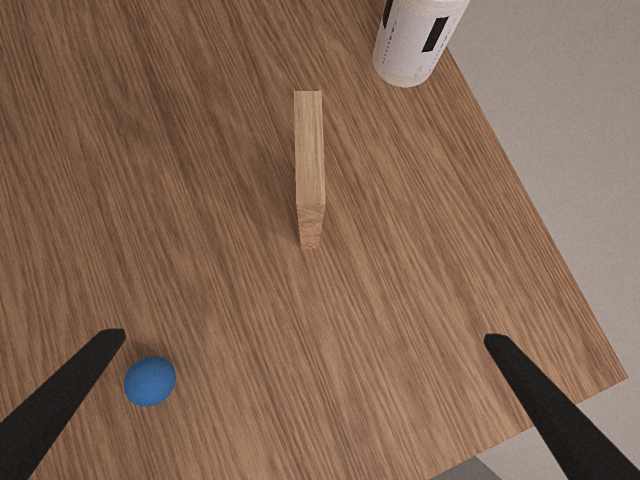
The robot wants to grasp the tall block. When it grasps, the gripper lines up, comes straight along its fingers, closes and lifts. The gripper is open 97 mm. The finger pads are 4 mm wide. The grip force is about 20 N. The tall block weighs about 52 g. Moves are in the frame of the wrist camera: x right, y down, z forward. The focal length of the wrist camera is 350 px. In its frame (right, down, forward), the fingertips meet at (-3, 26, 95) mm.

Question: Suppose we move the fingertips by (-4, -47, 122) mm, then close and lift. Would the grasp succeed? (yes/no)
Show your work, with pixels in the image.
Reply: Open fingertips: (229, 204) and (386, 208)
Their height above the table: 60 mm
Way in: clear.
The fingers overlap it by 32 mm from their tips.
Width at the pads: 12 mm
Once gripped, the pads press on it head-on.
Weight: about 52 g
Center of mass: (308, 189)
The pads can hold that.
Answer: yes

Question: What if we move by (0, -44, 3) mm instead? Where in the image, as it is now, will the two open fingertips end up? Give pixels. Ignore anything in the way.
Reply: (131, 171) and (479, 180)

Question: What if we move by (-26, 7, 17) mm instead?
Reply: (72, 342) and (379, 345)

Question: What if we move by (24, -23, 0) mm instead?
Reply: (214, 245) and (570, 253)

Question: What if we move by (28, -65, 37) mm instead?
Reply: (256, 131) and (513, 138)

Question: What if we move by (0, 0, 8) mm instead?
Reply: (140, 326) and (472, 331)

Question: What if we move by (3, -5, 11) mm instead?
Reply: (155, 308) and (477, 313)

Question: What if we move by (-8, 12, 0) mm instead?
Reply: (94, 377) and (454, 380)

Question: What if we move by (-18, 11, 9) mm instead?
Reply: (82, 361) and (410, 364)
